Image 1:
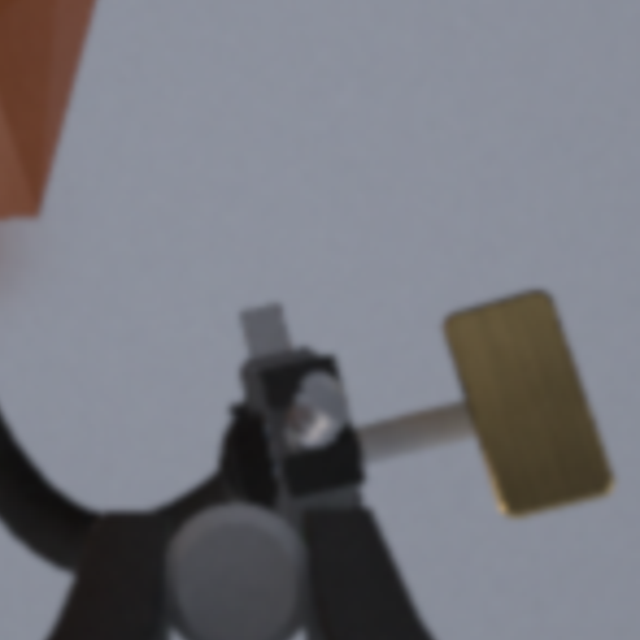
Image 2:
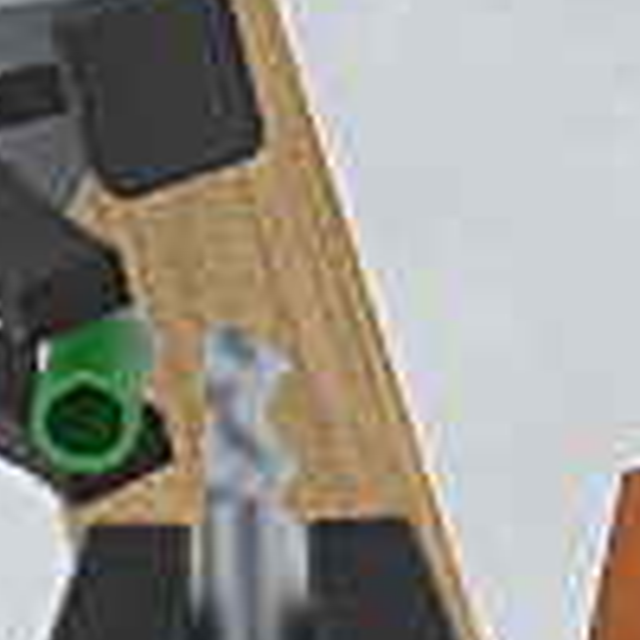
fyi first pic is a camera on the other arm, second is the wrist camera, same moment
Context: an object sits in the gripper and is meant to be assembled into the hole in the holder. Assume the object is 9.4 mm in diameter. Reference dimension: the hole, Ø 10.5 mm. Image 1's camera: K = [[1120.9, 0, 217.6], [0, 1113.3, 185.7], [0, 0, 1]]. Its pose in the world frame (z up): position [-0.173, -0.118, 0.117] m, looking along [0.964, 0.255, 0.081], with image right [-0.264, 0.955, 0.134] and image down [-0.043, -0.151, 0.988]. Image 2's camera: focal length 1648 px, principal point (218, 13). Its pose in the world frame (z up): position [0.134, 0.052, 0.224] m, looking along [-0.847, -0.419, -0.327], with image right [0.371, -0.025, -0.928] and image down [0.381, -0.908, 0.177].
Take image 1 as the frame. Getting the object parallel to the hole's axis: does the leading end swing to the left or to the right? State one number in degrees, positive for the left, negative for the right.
-1
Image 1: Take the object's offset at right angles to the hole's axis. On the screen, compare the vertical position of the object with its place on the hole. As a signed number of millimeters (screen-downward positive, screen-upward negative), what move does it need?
+24 mm
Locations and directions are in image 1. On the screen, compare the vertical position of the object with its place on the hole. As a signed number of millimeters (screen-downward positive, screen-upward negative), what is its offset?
-24 mm
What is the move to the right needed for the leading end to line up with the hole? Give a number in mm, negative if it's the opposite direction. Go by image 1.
-14
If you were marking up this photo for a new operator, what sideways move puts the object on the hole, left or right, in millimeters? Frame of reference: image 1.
Left, 14 mm
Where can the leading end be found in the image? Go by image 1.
(326, 399)
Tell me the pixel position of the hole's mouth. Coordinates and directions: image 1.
(236, 570)
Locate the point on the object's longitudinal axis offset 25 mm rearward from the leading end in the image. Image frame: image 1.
(318, 413)
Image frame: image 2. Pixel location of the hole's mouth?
(85, 422)
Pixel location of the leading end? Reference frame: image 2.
(244, 352)
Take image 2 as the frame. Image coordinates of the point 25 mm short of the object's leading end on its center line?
(247, 452)
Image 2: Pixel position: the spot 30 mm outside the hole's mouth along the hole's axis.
(66, 543)
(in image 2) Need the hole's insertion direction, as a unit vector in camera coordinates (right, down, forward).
[-0.01, -0.21, 0.98]
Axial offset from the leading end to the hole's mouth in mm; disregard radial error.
23 mm
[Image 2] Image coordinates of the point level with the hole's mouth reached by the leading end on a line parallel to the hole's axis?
(240, 277)
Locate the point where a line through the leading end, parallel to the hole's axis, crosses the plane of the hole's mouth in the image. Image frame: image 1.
(339, 384)
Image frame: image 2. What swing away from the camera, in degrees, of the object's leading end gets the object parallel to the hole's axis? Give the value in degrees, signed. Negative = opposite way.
-1
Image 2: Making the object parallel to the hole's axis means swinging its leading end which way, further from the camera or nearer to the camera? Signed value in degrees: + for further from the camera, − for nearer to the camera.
-1
